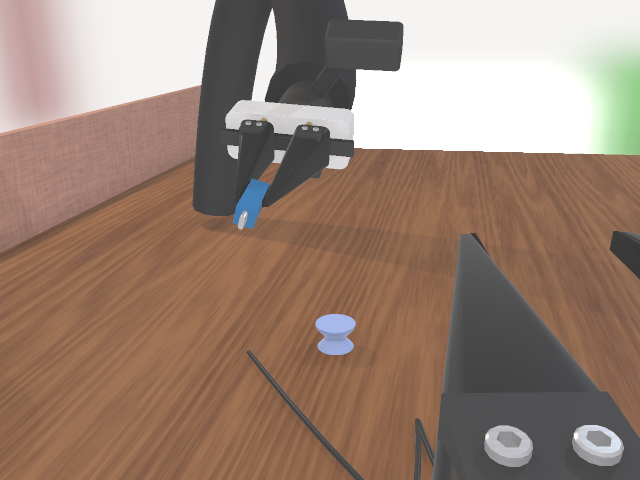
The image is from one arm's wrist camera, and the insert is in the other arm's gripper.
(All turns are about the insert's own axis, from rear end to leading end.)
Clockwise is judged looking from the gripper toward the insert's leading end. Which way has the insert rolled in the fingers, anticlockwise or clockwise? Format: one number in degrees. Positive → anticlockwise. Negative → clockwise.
13

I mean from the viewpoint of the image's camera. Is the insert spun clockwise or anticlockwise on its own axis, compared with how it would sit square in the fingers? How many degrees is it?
13 degrees clockwise

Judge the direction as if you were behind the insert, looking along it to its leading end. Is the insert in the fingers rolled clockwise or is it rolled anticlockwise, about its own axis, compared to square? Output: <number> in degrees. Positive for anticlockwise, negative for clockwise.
13
